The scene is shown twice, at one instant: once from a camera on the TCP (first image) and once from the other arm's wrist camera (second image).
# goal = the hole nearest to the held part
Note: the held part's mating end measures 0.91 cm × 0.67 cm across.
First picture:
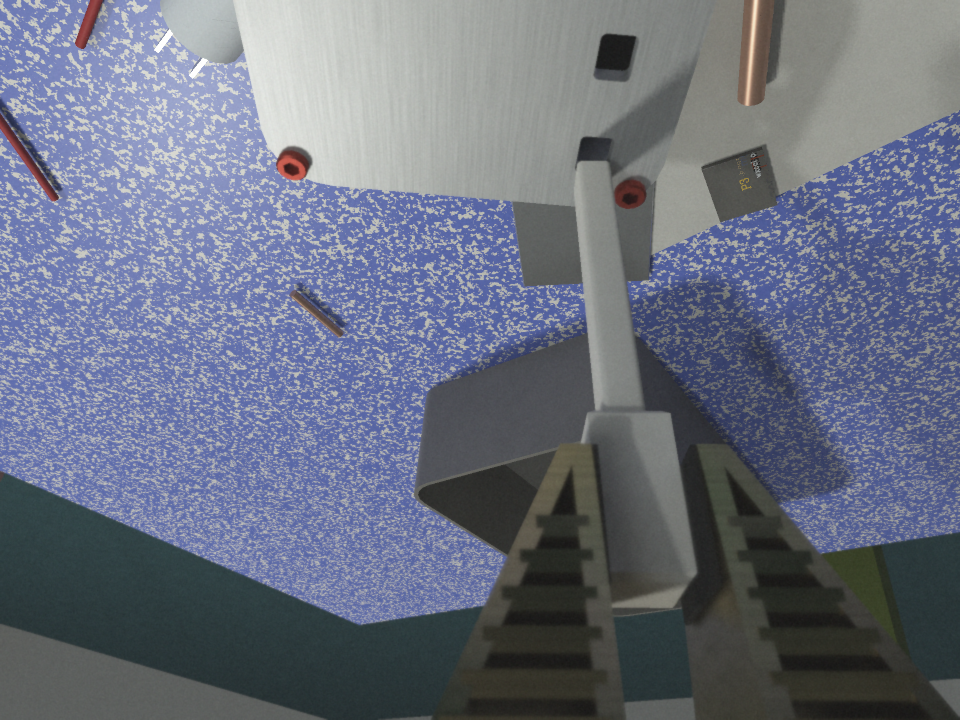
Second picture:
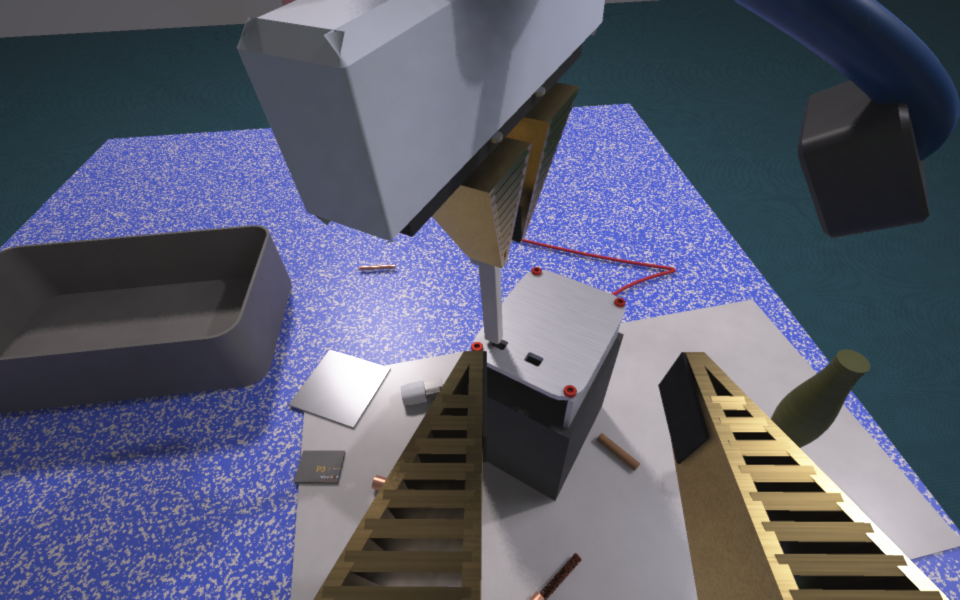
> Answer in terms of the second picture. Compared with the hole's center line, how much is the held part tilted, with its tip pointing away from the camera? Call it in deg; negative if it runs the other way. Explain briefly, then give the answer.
Tip at (493, 337)
50 mm back along its center line: (490, 276)
If it were straight, that would be at (493, 272)
The difference has a component of 3.4 px closer to the camera
At about 1.39 px/mm, that's 3.4 / 1.39 = 2.4 mm
Its back end leans asin(2.4 / 50) = 3° that way, so its tip points farther from the camera
Answer: 3
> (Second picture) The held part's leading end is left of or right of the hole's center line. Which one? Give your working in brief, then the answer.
Tip at (493, 337), hole at (498, 343)
Gap along the axis ≈ 2.9 mm
Pushed straight in, it lands at (493, 340)
Its miss has a component of 4.9 px left
Scale that way ≈ 1.75 px/mm
Offset = 4.9 / 1.75 = 2.8 mm
Answer: left
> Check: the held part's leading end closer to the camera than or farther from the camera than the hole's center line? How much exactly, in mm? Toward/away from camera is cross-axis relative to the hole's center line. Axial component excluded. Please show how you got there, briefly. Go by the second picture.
The second picture: tip at (493, 337), hole at (498, 343)
The first picture: tip at (591, 177), hole at (594, 155)
Let g be the gap along the axis, d the offset away from the second picture's camera, and s the offset to the right in the second picture
s ≈ -2.8 mm
In the second picture it looks 3.2 mm out along the axis: 0.63 g + 0.78 d + 0.01 s = 3.2
In the first picture it looks -0.8 mm across the axis (right is positive): -0.95 d - 0.32 s = -0.8
Solving: g = 2.9 mm, d = 1.8 mm
Answer: 1.8 mm farther
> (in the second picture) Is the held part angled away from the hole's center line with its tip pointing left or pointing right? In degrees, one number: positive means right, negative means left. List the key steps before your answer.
Tip at (493, 337)
50 mm back along its center line: (490, 276)
If it were straight, that would be at (493, 272)
The difference has a component of 3.0 px left
At about 2.05 px/mm, that's 3.0 / 2.05 = 1.5 mm
Its back end leans asin(1.5 / 50) = 2° that way, so its tip points right
Answer: 2
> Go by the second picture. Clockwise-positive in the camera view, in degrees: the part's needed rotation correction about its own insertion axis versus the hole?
3°
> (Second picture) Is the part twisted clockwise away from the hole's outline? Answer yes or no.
No
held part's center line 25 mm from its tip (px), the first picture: (602, 265)
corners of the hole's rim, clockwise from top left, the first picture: (581, 135), (615, 138), (606, 174), (574, 172)
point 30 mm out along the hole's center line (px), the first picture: (598, 260)
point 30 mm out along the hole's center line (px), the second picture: (498, 307)
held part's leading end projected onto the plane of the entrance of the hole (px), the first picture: (591, 168)
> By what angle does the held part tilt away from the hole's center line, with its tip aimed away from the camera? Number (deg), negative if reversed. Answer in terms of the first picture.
-1
